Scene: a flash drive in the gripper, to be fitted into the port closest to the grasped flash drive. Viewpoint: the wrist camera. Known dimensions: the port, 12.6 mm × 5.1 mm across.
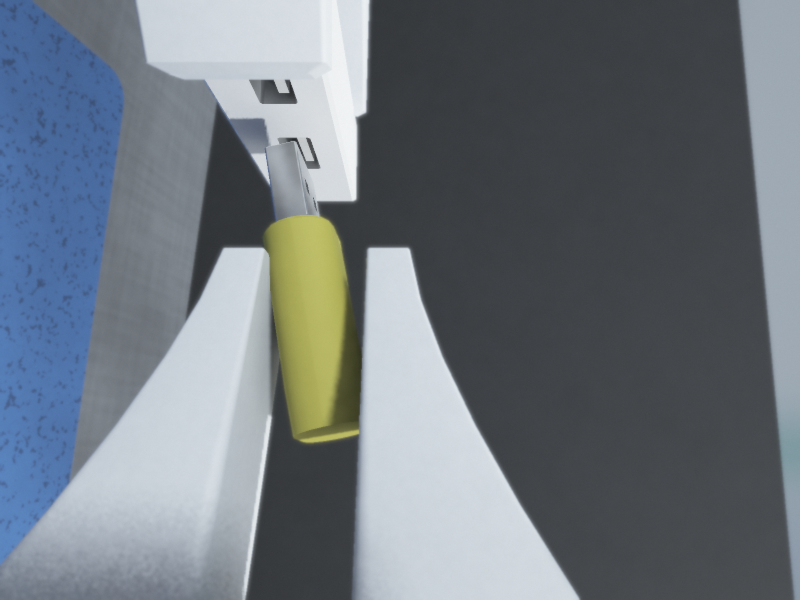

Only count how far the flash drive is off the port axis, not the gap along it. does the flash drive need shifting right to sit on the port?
yes

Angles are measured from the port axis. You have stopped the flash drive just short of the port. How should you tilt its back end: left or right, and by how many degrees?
Left, 10°

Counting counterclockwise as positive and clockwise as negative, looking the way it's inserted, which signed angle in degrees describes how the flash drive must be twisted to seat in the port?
-3°

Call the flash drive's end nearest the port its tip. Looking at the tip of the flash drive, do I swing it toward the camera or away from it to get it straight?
Toward

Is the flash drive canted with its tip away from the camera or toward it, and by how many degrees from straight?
Tip away from the camera, 12°

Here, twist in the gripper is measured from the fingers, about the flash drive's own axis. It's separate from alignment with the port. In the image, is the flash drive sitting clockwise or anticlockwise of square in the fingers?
anticlockwise

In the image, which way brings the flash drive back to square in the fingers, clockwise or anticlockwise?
clockwise

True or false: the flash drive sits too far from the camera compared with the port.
False
